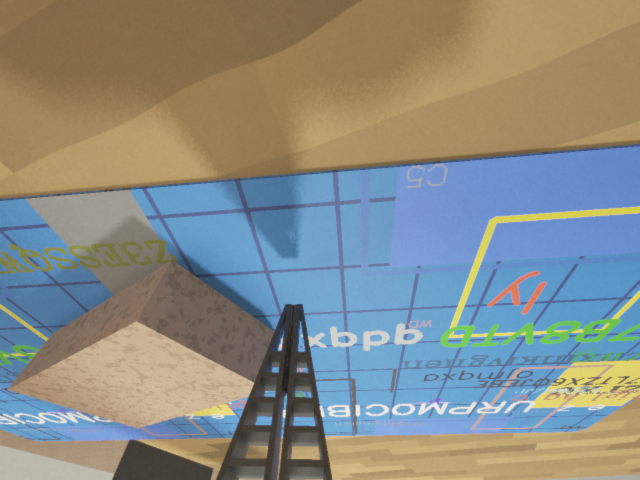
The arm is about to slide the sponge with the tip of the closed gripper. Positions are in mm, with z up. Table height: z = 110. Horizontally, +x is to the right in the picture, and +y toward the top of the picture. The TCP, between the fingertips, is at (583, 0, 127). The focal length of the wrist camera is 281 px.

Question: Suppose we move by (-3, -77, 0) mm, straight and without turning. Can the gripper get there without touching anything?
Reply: Yes.

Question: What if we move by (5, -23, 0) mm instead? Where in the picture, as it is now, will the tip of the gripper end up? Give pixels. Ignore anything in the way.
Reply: (307, 337)

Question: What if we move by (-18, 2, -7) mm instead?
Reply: (253, 289)

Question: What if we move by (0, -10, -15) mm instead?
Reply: (298, 294)

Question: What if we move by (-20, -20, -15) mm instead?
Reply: (259, 306)
